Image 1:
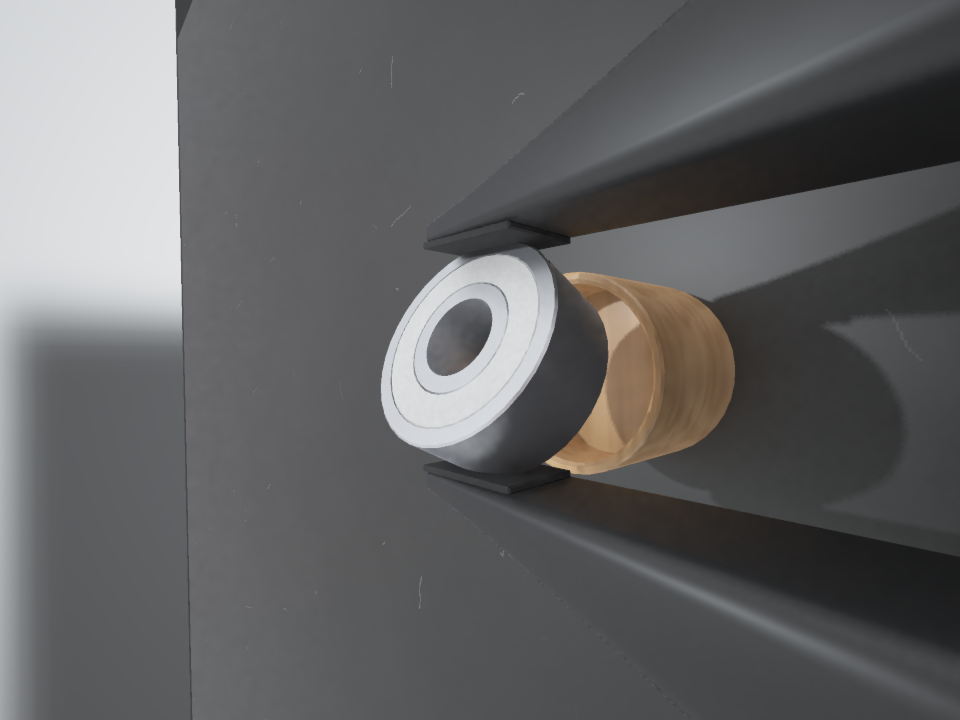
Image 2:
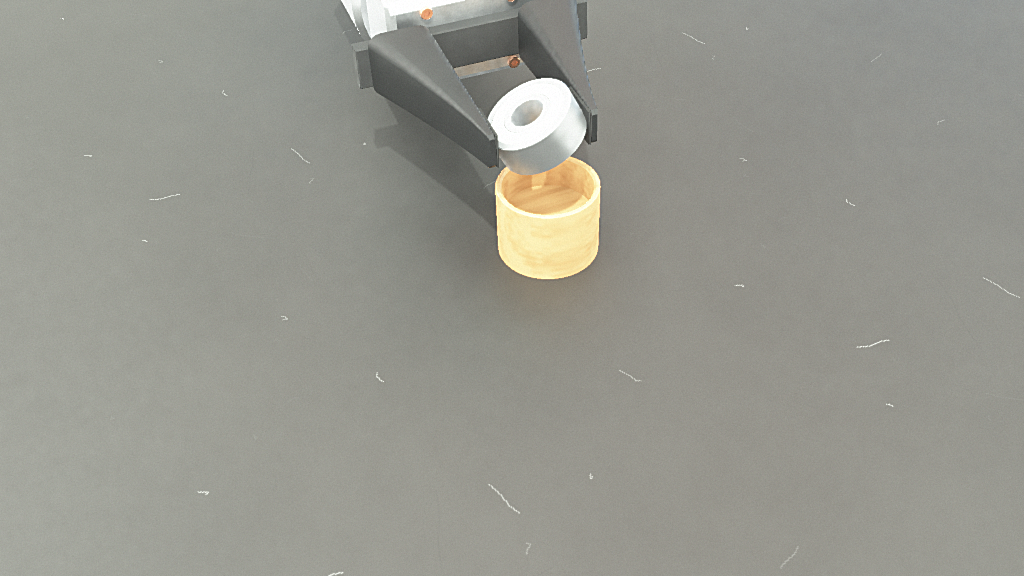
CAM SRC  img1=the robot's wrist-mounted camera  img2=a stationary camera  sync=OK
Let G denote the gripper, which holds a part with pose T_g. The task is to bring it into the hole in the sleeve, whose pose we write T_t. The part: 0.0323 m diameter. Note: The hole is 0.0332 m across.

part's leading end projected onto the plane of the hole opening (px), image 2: (544, 179)
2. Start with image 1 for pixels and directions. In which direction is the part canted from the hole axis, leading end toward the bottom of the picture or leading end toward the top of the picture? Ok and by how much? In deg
26.0° down
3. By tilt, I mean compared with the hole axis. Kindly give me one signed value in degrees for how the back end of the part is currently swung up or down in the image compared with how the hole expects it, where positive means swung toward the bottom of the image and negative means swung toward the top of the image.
-26.0°
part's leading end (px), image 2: (544, 139)
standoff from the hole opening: 18 mm
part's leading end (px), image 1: (514, 375)
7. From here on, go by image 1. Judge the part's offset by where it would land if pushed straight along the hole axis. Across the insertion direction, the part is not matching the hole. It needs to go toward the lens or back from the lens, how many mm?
Back from the lens, 3 mm.
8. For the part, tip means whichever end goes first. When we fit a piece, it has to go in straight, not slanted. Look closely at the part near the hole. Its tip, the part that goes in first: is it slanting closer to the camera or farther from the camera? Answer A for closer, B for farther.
B
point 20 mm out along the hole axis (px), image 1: (490, 376)
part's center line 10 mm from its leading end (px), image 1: (473, 346)
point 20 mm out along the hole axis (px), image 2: (547, 137)
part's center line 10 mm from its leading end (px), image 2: (531, 119)
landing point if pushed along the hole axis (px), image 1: (581, 372)
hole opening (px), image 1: (568, 372)
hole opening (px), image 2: (547, 184)
